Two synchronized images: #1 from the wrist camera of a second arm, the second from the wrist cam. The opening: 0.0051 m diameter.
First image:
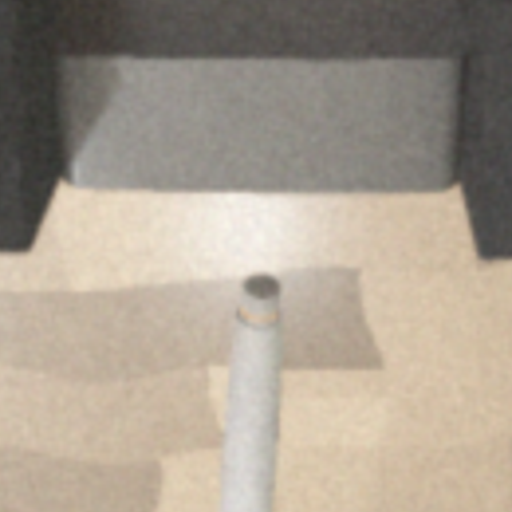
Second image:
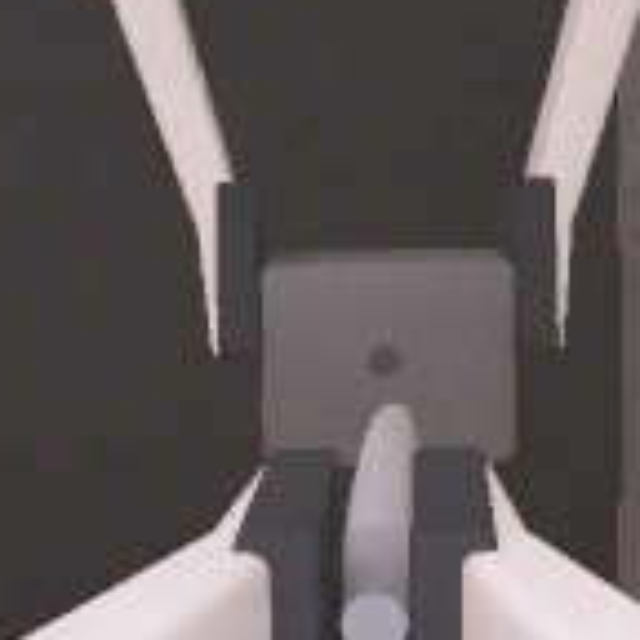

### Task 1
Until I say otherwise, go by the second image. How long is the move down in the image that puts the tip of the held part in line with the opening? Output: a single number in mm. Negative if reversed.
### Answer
-3
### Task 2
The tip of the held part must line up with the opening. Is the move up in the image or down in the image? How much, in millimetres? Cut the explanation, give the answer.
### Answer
Up, 3 mm
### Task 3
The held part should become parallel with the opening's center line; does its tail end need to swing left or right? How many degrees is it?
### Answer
Right, 3.6°
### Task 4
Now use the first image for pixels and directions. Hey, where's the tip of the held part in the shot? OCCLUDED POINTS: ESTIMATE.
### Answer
[261, 286]
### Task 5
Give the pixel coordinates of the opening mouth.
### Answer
[257, 111]
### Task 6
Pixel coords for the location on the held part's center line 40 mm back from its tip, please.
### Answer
[247, 489]
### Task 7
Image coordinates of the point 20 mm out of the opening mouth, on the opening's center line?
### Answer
[260, 251]
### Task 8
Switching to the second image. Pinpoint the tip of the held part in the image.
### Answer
[393, 420]
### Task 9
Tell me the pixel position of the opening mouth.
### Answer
[385, 360]
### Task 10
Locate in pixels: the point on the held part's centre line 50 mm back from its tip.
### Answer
[382, 532]
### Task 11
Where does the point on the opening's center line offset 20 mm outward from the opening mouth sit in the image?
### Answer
[390, 387]
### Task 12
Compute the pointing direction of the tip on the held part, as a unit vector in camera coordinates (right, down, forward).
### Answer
[0.03, -0.21, 0.98]
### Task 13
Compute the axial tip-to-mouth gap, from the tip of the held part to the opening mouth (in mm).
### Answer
28 mm
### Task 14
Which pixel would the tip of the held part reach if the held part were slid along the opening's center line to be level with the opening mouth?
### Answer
[385, 378]
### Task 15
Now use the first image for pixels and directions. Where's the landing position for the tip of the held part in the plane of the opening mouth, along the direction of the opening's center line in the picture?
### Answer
[258, 96]
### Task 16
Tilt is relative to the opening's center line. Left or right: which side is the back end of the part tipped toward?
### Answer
Left
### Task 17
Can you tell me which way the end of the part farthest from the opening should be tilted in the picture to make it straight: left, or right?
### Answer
Right
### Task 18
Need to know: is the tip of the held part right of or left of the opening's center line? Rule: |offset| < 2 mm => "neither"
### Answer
neither
